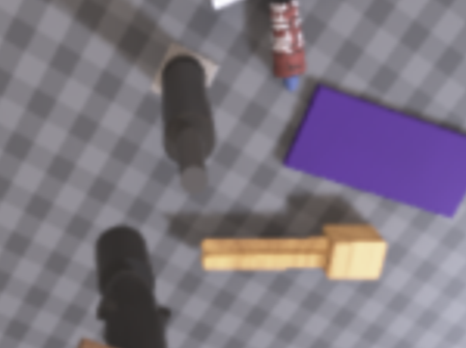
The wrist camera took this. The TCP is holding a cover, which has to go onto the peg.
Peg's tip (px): [193, 180]
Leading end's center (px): [120, 250]
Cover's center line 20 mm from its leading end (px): [127, 288]
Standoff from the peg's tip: 20.6 mm
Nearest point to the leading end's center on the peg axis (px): [197, 212]
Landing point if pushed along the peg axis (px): [123, 216]

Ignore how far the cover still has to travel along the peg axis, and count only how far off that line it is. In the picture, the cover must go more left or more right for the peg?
More right

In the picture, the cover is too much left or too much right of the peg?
Too much left

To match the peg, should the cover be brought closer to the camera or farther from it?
Closer

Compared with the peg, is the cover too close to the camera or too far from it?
Too far

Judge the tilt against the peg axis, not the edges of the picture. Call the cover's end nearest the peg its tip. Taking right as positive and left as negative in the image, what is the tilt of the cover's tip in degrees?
-5.6°

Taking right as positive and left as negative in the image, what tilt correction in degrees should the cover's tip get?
5.6°
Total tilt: 5.6 degrees
